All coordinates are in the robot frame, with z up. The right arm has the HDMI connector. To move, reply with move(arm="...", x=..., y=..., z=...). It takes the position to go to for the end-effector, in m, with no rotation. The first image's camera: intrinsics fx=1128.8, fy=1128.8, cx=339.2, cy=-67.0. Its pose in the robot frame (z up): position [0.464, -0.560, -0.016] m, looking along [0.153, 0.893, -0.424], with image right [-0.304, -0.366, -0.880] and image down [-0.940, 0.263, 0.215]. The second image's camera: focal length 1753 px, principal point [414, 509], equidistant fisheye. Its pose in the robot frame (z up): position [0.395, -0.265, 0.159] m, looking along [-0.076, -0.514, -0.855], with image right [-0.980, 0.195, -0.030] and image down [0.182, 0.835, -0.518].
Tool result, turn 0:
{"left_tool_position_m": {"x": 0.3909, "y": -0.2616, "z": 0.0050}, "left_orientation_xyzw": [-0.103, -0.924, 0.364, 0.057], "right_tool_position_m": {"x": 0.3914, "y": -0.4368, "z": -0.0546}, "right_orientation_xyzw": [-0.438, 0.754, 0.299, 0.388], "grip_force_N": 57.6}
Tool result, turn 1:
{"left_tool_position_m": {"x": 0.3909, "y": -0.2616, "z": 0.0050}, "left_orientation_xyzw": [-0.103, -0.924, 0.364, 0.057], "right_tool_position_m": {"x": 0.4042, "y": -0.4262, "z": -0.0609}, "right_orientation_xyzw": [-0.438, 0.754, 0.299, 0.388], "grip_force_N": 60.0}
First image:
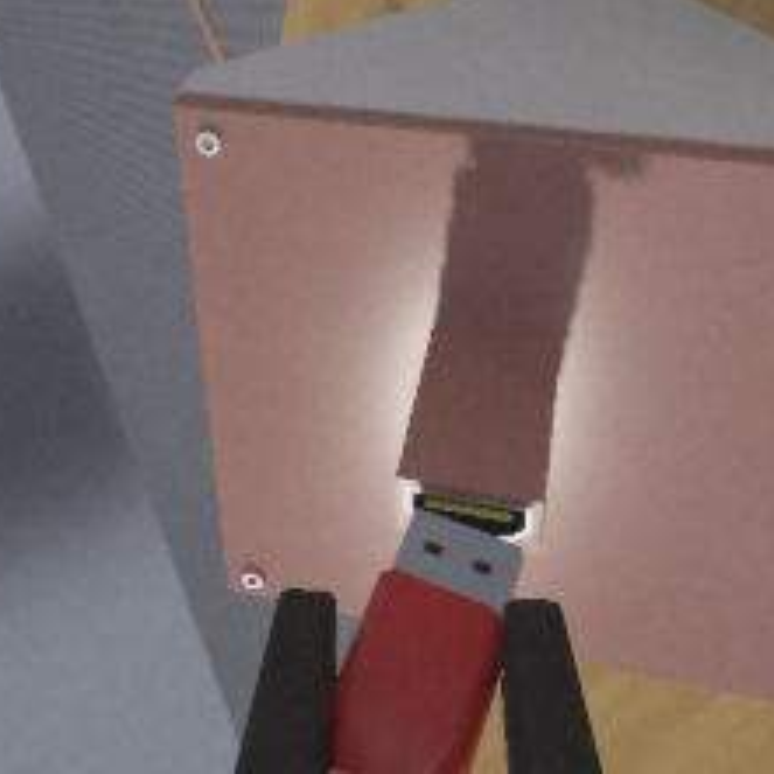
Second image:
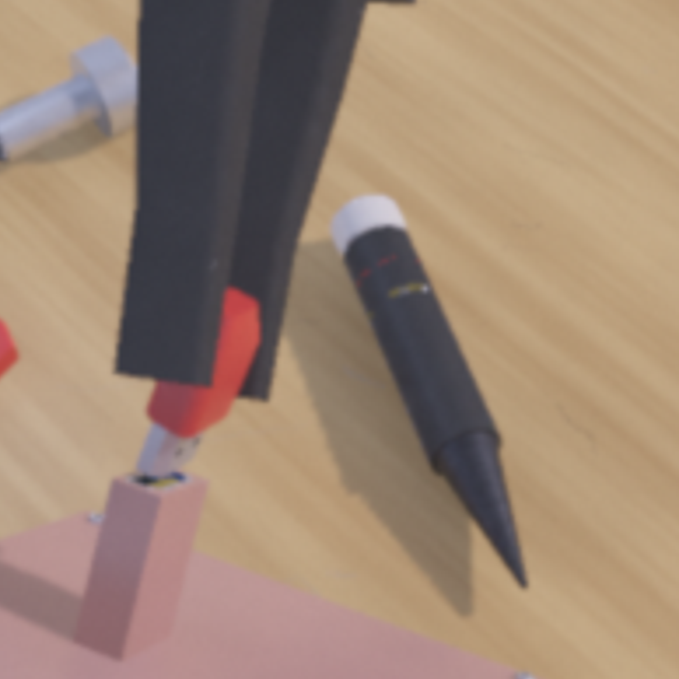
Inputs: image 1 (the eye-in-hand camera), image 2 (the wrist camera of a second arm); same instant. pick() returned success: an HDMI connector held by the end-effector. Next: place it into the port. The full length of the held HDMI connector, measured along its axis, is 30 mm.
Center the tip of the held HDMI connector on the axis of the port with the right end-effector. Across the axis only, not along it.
move(arm="right", x=0.4044, y=-0.4258, z=-0.0604)
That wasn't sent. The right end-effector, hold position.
move(arm="right", x=0.4042, y=-0.4262, z=-0.0609)
